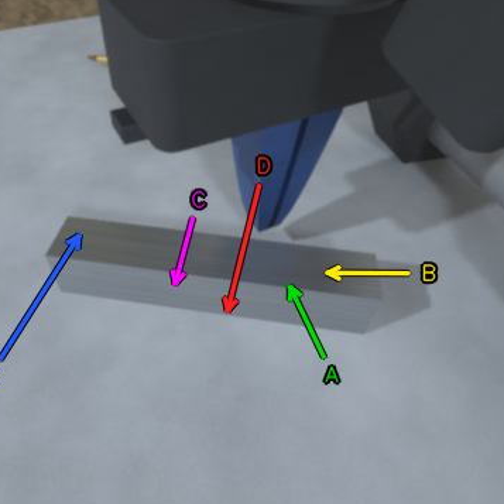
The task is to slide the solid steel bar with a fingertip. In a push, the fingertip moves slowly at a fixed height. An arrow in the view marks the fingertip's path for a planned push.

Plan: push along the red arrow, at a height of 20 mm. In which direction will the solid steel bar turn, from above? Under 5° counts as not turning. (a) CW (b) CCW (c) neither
a
